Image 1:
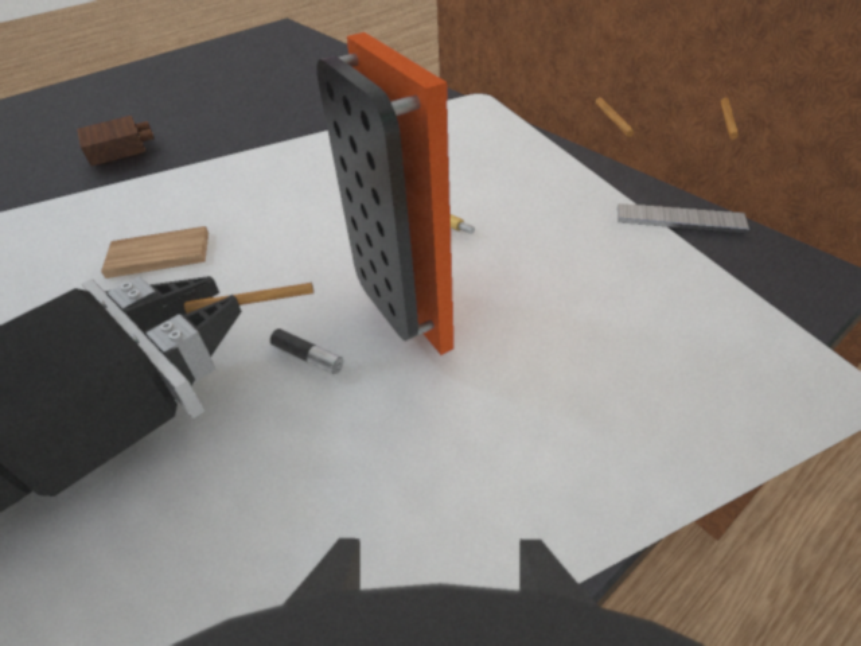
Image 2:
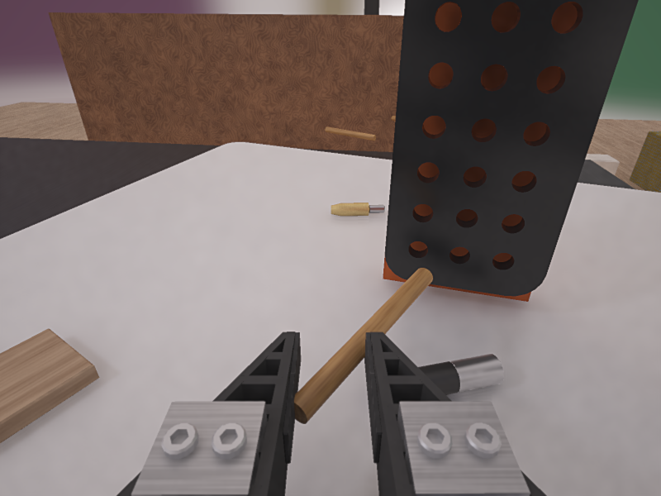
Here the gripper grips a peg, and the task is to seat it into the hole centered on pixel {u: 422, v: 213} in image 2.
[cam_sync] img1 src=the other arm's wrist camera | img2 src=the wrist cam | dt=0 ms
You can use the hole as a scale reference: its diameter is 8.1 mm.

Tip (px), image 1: (312, 287)
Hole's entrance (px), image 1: (359, 249)
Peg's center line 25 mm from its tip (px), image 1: (264, 295)
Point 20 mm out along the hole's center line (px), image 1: (324, 263)
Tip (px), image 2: (424, 275)
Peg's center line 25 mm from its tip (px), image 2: (387, 315)
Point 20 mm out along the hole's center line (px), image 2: (418, 236)
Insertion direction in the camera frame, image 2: [0.26, -0.48, 0.84]
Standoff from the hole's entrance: 30.0 mm
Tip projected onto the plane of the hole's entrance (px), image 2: (429, 235)
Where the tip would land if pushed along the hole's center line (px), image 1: (364, 267)

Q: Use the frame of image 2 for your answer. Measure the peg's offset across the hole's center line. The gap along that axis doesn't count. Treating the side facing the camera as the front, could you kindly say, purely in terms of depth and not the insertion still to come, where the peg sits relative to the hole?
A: Behind it

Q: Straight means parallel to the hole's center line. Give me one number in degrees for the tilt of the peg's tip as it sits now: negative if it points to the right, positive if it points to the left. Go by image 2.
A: -22°

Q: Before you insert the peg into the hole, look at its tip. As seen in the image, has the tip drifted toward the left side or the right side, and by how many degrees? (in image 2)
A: The right side, 22 degrees

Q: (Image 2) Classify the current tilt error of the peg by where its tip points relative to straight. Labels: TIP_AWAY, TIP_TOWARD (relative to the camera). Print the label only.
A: TIP_TOWARD

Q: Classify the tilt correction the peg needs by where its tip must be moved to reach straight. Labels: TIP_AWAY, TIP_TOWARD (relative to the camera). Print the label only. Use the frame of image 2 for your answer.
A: TIP_AWAY

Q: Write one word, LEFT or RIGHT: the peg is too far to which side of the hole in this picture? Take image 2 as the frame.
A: RIGHT

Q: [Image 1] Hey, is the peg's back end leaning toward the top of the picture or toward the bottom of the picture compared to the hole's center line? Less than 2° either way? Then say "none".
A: Up

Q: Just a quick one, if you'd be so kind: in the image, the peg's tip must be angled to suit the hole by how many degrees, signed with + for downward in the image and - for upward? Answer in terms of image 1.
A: -13°
